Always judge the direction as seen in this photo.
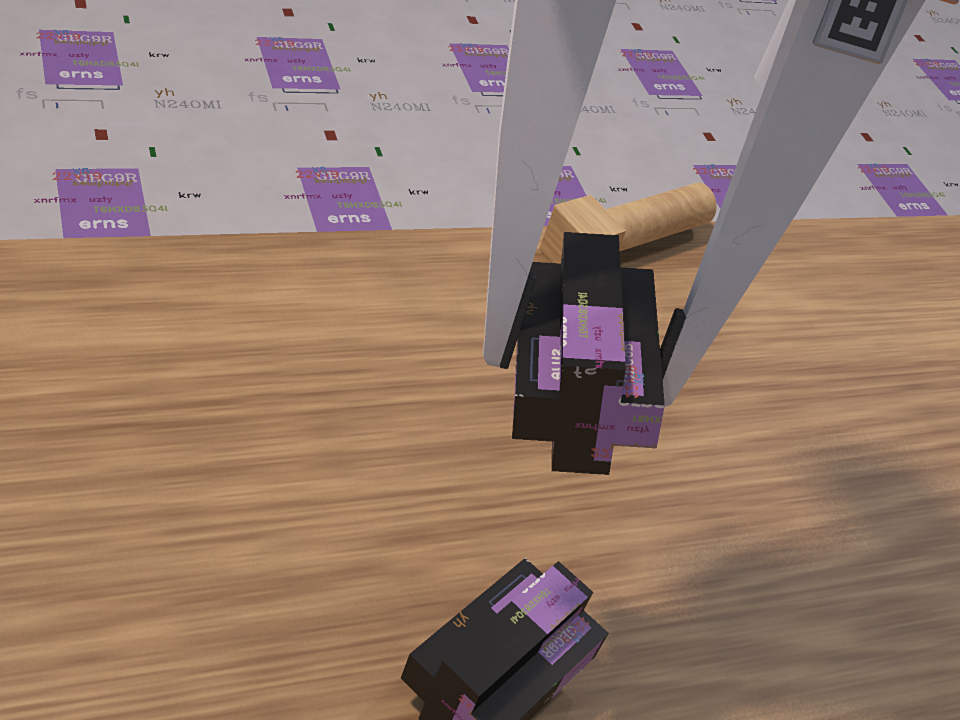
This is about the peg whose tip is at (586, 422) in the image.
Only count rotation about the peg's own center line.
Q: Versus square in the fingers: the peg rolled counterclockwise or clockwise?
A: Counterclockwise
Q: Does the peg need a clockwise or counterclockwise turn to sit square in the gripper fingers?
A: Clockwise
